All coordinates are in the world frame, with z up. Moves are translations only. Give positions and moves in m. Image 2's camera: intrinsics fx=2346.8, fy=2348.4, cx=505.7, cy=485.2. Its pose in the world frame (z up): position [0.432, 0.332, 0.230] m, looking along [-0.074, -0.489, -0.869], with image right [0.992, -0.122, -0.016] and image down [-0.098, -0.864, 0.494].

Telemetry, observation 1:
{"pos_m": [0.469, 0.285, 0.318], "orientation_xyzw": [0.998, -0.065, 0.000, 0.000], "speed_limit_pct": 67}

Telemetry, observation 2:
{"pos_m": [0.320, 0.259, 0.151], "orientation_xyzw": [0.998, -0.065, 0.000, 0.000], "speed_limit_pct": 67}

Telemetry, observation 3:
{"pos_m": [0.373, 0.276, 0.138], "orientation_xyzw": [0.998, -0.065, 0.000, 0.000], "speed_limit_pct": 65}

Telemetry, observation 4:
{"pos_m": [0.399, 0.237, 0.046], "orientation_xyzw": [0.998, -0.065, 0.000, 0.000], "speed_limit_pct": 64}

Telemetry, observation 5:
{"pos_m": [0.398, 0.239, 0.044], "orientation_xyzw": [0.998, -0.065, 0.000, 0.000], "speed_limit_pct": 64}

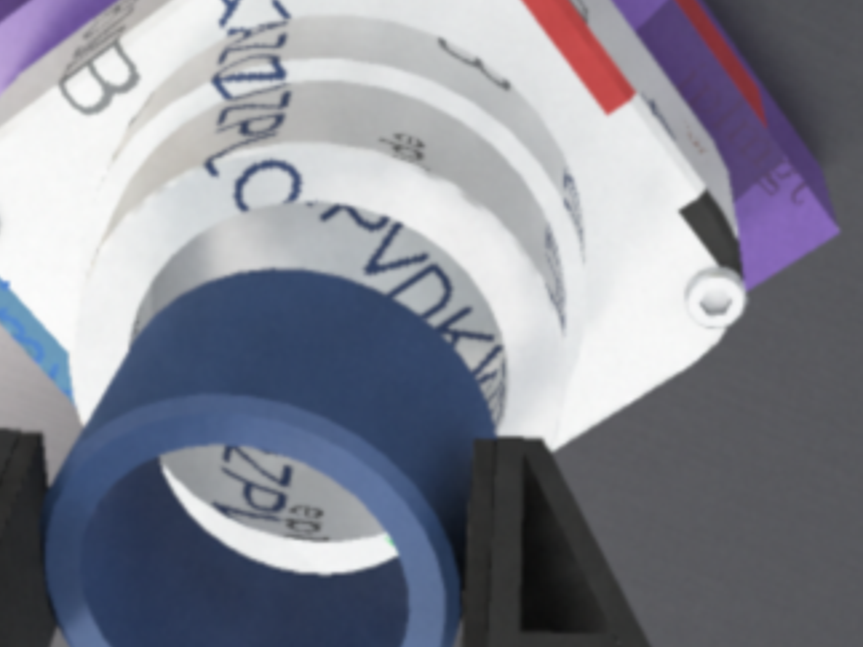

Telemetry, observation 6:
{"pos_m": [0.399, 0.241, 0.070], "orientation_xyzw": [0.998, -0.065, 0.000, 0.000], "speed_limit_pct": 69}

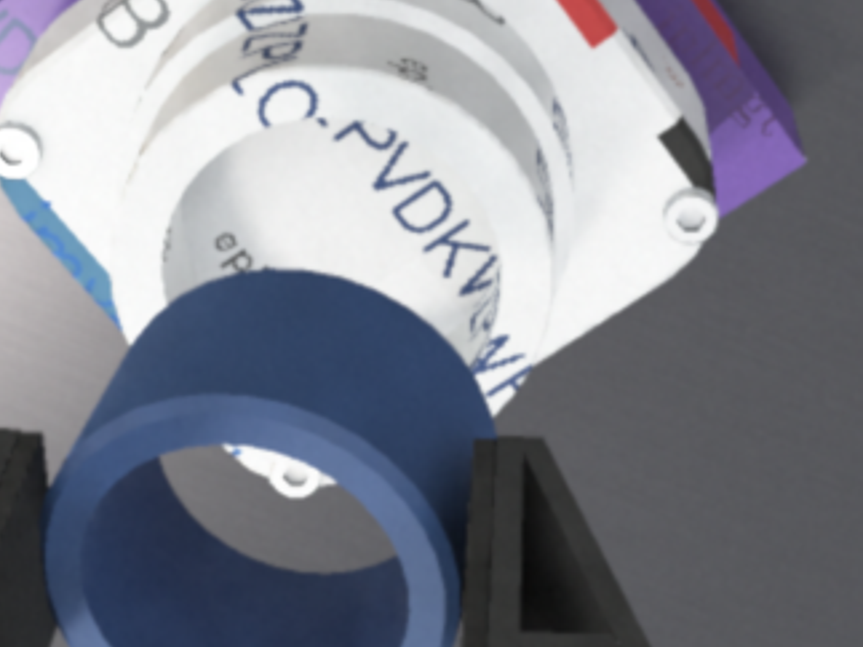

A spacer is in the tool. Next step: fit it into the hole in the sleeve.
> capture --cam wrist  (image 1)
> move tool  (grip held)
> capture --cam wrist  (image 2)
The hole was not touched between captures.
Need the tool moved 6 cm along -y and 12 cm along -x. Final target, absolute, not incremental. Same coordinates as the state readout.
[0.279, 0.181, 0.070]
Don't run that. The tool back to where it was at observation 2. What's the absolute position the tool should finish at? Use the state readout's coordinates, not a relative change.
[0.320, 0.259, 0.151]
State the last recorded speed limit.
69%
